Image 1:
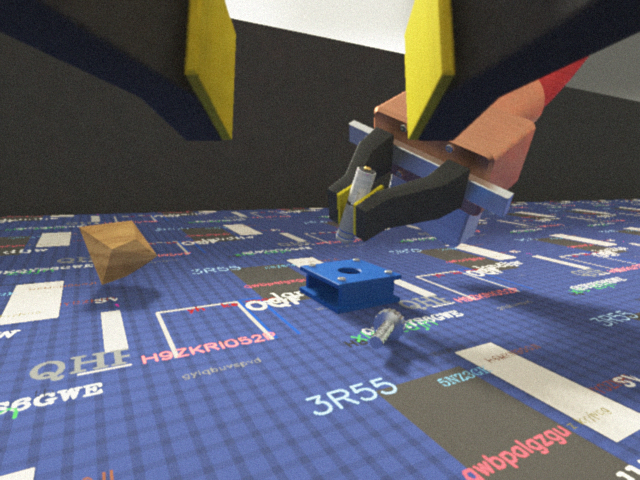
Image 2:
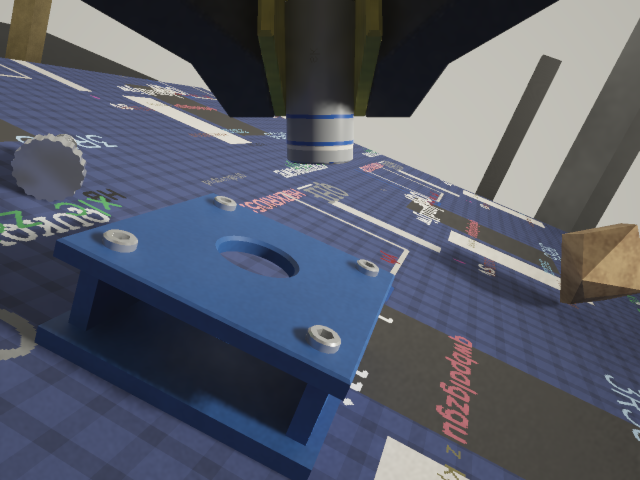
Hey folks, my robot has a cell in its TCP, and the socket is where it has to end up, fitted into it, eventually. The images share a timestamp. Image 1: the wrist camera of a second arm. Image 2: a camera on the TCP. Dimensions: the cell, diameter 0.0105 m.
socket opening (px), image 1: (349, 270)
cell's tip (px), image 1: (344, 239)
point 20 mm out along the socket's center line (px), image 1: (351, 237)
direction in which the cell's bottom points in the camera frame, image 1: [-0.25, 0.85, 0.45]
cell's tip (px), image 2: (320, 160)
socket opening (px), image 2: (258, 255)
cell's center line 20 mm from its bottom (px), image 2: (320, 25)
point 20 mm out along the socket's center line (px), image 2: (298, 142)
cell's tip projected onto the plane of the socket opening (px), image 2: (282, 260)
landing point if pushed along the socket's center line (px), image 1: (342, 269)

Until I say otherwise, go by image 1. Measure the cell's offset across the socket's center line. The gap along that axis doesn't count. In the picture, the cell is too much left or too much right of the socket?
Too much left

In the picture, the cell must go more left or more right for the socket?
More right

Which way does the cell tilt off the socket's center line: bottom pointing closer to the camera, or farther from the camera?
farther

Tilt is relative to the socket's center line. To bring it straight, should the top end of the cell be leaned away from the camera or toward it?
Lean it 15.6 degrees away from the camera.

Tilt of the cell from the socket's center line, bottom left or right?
left

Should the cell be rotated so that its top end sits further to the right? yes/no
no

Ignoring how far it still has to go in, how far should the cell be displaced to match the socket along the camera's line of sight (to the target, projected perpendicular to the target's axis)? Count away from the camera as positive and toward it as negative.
-1.5 mm

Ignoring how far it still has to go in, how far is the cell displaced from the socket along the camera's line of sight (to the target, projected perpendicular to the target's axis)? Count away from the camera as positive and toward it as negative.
+1.5 mm

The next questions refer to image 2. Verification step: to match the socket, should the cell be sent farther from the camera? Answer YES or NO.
NO
